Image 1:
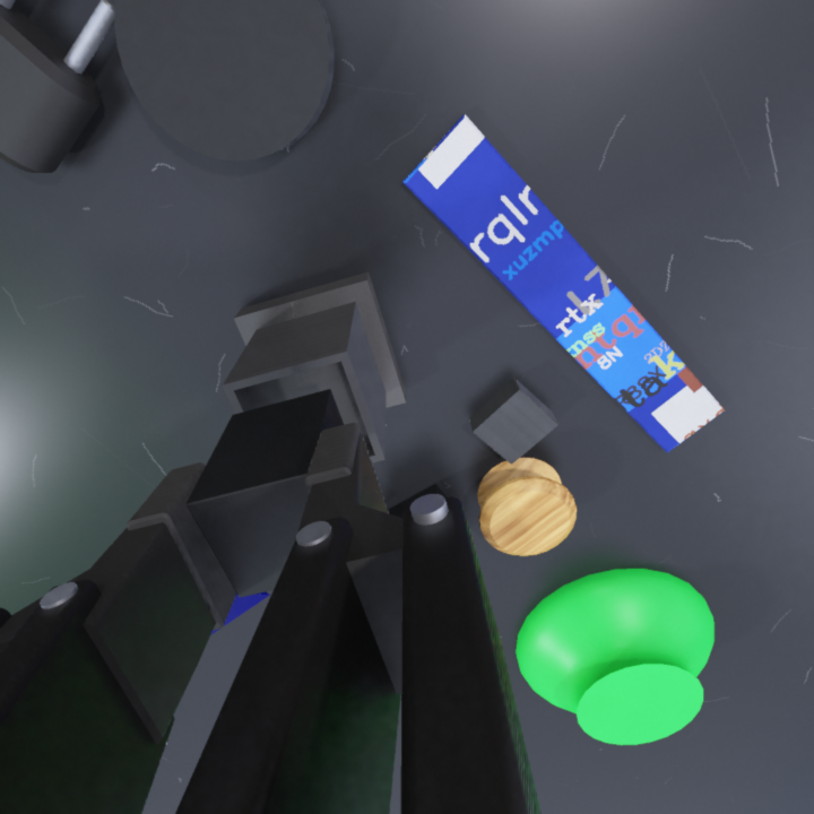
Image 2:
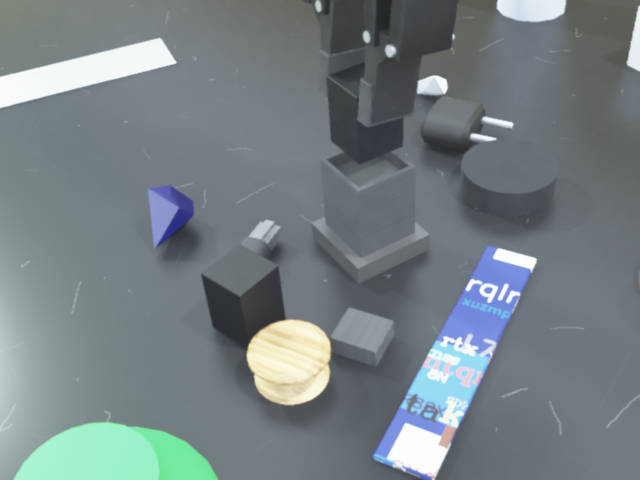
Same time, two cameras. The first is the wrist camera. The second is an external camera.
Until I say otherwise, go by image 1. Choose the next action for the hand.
It's lined up and straight, so push it straight in.
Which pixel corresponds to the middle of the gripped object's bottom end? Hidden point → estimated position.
(299, 444)
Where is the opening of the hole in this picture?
(306, 423)
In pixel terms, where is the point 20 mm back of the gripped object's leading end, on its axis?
(285, 494)
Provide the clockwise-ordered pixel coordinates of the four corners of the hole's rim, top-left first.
(233, 390), (341, 361), (375, 455), (275, 480)
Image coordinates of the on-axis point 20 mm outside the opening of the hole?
(294, 467)
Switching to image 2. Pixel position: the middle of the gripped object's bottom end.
(366, 144)
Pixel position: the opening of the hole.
(367, 162)
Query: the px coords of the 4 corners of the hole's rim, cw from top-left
(326, 159), (374, 139), (409, 165), (359, 187)
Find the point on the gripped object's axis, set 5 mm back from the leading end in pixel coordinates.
(366, 135)
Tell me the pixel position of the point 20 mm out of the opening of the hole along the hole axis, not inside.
(366, 126)
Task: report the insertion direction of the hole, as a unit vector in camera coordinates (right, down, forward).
[0.07, 0.76, 0.65]
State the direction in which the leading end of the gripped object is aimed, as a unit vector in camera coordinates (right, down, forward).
[0.06, 0.76, 0.65]
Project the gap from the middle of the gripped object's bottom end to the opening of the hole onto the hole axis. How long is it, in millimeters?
10.0 mm
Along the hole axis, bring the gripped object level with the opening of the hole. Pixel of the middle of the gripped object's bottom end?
(367, 162)
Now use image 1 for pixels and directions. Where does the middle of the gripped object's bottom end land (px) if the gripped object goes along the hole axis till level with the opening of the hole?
(305, 423)
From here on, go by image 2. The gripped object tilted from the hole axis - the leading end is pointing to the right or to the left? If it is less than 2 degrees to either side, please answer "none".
none
